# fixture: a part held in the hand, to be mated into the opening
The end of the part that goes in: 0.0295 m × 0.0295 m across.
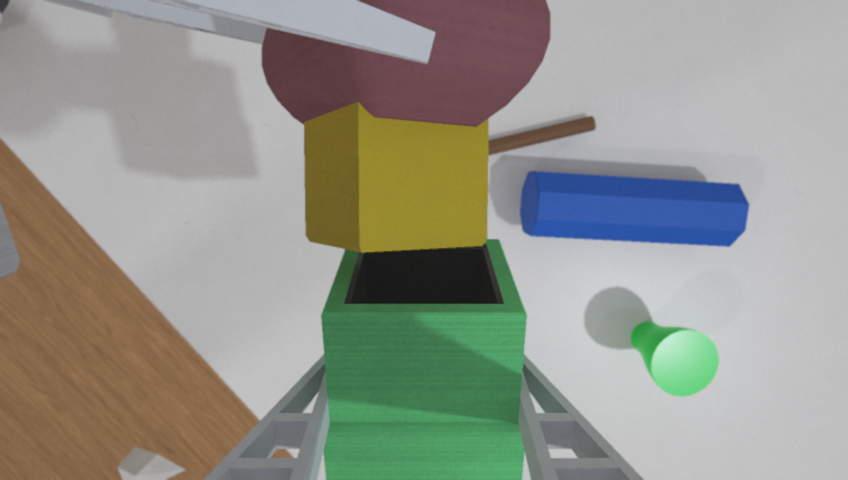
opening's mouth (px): [423, 270]
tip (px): [392, 243]
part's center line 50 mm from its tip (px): [392, 10]
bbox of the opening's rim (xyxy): [349, 245, 498, 301]
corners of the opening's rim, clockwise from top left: [364, 245], [483, 245], [498, 301], [349, 301]
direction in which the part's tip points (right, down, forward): [0.00, 1.00, 0.08]
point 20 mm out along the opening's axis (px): [423, 184]
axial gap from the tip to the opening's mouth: 0.65 cm
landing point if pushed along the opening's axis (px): [393, 270]
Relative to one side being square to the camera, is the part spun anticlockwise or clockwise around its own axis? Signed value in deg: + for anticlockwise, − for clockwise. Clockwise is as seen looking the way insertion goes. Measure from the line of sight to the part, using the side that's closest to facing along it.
28.2
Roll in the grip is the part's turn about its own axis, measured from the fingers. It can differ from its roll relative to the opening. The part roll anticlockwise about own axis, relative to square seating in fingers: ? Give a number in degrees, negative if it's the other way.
31.6
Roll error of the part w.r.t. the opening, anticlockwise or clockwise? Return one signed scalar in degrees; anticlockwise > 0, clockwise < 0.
31.6
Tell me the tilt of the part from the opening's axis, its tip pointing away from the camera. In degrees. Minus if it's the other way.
-17.1
